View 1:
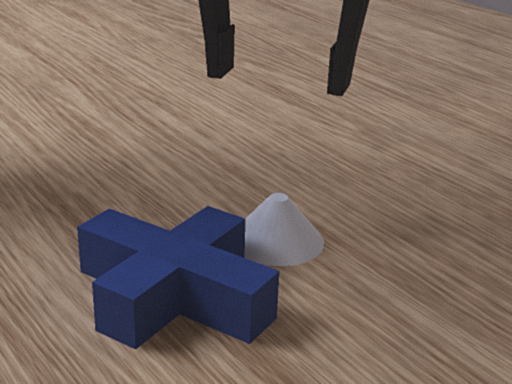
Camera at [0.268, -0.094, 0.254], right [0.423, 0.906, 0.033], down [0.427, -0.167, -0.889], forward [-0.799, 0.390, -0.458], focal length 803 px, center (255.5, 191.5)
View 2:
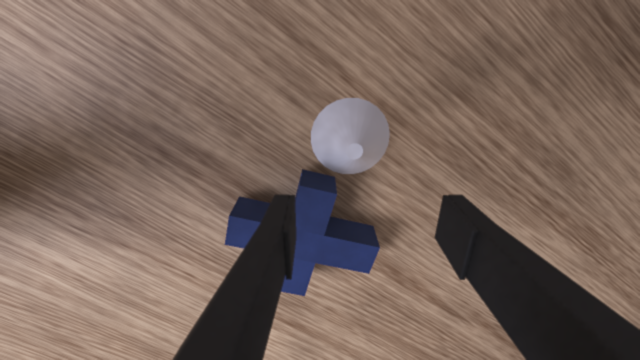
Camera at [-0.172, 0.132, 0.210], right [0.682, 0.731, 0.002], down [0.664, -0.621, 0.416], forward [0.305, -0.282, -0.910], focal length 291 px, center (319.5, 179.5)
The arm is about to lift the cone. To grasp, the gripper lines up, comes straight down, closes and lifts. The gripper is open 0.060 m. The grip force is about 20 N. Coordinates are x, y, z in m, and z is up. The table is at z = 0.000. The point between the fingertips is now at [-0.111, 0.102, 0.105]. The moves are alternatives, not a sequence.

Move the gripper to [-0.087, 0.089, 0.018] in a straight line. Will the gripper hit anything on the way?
Yes

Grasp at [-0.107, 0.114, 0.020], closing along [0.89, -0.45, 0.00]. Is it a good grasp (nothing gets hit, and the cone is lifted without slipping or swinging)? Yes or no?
No
